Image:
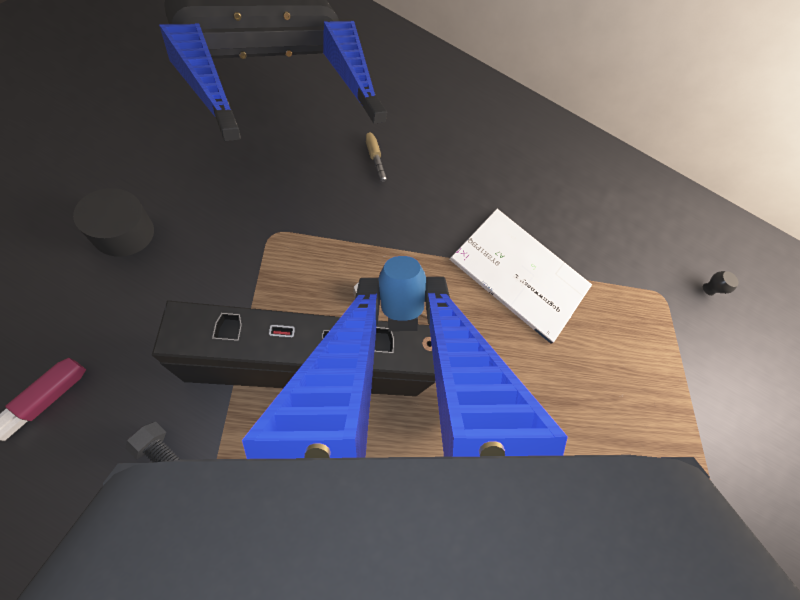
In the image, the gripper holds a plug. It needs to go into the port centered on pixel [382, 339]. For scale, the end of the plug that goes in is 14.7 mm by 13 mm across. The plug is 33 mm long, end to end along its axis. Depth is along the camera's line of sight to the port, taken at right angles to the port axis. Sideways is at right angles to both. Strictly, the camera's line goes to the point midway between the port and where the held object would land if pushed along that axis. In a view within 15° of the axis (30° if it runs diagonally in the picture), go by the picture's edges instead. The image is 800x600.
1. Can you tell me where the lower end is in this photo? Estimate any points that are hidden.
(402, 318)
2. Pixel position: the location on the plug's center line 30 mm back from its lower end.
(402, 273)
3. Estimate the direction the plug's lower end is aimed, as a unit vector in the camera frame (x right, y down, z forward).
[0.01, 0.64, 0.77]
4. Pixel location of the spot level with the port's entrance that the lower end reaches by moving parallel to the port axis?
(378, 358)
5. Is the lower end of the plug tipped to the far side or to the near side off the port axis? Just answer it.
near side
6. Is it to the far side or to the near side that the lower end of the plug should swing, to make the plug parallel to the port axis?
far side
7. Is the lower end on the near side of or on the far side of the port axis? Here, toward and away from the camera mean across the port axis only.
near side
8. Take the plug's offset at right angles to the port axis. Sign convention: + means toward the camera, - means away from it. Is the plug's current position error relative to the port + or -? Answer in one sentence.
The error is +.
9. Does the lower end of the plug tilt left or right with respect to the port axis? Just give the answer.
right
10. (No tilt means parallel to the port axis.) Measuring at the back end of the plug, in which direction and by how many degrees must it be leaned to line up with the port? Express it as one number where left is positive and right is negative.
-18°
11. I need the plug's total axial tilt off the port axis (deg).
20°
